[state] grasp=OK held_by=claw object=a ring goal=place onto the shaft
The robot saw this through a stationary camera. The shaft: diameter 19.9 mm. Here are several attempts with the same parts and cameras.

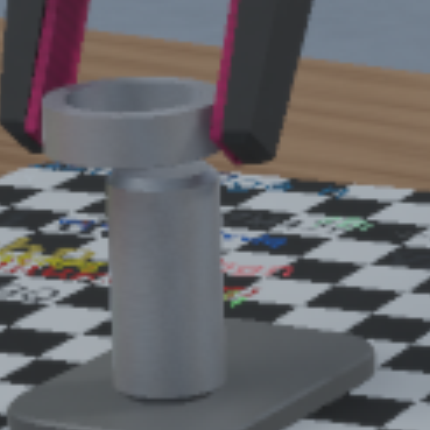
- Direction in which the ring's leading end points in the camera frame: [0.02, 0.99, 0.15]

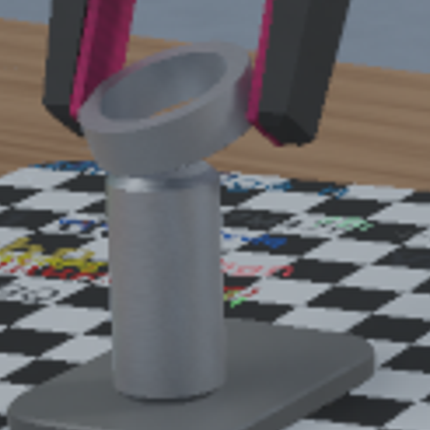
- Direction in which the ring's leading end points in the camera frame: [0.30, 0.89, 0.35]
